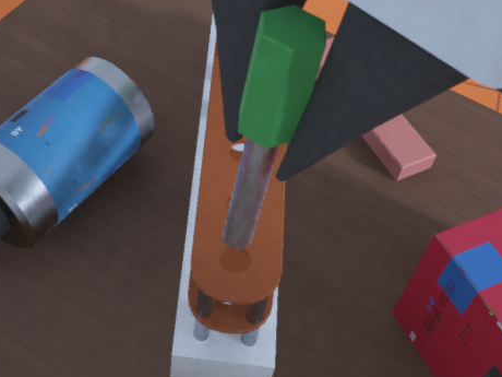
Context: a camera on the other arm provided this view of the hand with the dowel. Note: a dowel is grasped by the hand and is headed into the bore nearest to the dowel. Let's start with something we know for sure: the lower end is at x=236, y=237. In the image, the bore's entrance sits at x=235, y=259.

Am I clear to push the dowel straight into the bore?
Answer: Not yet. Swing the dowel's rear end 3° left and 4° to the near side, pivoting on its lower end. Move the dowel 0.5 mm right and 0.8 mm to the far side. Then guide it straight in.
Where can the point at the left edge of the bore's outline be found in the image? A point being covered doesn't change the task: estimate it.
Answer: x=219, y=256
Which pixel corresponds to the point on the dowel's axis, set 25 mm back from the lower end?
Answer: x=252, y=179
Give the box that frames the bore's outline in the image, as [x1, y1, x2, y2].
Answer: [219, 246, 250, 273]
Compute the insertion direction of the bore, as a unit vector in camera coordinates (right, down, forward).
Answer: [-0.01, 0.59, 0.80]
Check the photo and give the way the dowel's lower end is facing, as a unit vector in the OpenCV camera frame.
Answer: [-0.07, 0.64, 0.77]
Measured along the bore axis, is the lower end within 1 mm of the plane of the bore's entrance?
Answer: no
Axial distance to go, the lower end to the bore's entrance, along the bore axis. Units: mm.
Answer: 12.4 mm
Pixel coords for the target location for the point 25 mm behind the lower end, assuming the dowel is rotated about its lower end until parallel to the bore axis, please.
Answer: x=246, y=183
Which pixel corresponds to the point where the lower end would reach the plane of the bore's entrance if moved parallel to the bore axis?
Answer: x=232, y=261
